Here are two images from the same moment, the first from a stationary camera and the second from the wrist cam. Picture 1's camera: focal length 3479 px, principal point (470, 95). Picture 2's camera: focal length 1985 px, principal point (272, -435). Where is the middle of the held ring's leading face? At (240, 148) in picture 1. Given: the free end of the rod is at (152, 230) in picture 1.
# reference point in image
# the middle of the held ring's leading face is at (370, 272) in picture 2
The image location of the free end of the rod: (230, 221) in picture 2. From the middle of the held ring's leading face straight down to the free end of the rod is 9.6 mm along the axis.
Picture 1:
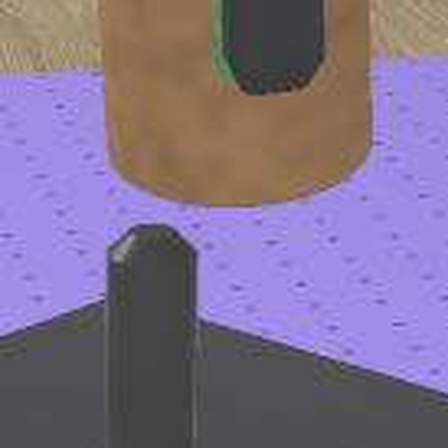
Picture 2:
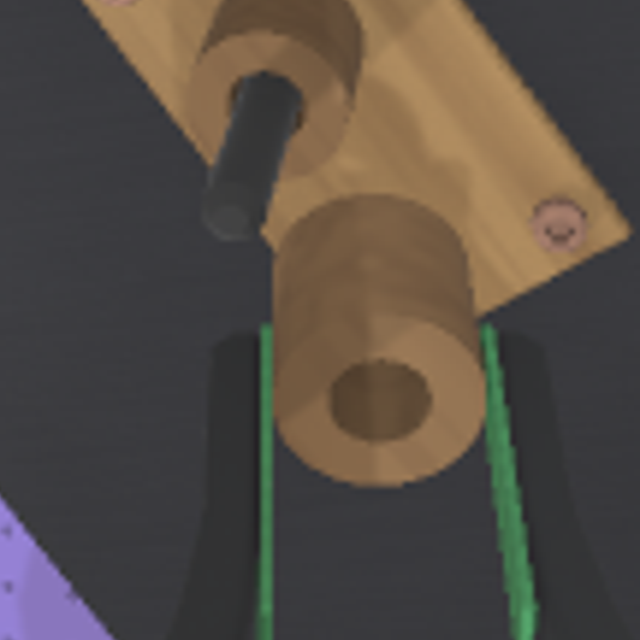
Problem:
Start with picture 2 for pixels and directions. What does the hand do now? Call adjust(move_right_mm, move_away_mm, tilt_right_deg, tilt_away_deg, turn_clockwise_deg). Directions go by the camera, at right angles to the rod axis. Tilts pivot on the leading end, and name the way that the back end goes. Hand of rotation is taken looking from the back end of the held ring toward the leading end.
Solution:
adjust(-12.8, 5.3, -10, -4, 0)
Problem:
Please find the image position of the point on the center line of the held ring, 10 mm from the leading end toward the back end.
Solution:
(376, 357)
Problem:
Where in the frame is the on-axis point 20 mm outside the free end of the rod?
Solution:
(186, 359)
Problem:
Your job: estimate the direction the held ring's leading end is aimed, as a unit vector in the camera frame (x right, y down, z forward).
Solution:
[0.00, -0.33, 0.94]
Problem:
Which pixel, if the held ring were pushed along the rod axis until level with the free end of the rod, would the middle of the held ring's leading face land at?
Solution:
(382, 209)
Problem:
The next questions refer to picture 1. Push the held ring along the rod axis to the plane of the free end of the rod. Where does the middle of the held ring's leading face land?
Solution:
(237, 295)
